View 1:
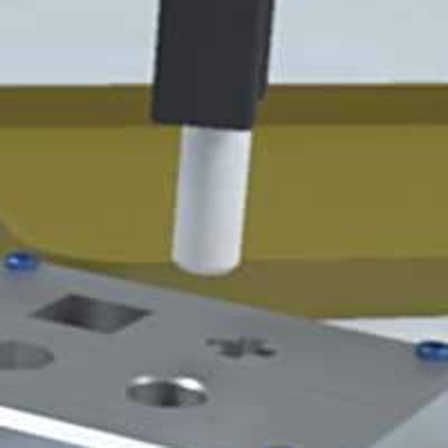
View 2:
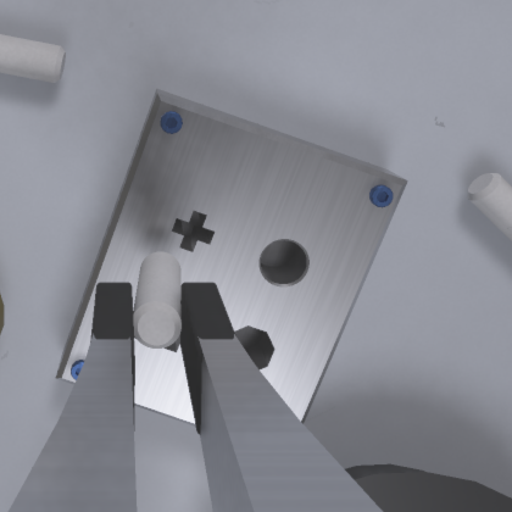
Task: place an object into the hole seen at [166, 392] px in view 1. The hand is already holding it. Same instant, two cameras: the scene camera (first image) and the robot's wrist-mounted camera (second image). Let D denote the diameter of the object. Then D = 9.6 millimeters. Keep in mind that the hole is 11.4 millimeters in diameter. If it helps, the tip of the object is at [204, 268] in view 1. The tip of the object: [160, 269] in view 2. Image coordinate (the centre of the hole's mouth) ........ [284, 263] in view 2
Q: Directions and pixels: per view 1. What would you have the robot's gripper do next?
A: Tilt the object's rear end 3° to the near side, pivoting on its tip. Shift the object 3.9 mm left and 30.5 mm to the near side. Then guide it straight in.
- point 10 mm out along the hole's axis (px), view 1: [171, 322]
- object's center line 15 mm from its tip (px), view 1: [213, 166]
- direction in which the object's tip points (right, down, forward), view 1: [-0.05, 0.94, 0.33]
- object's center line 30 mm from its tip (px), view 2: [156, 322]
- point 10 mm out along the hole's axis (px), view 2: [292, 277]
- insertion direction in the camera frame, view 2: [0.04, -0.16, 0.99]
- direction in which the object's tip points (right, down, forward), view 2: [0.08, -0.16, 0.98]
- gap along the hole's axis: 8.7 mm
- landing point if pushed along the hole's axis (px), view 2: [160, 257]
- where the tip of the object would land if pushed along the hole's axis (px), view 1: [199, 325]
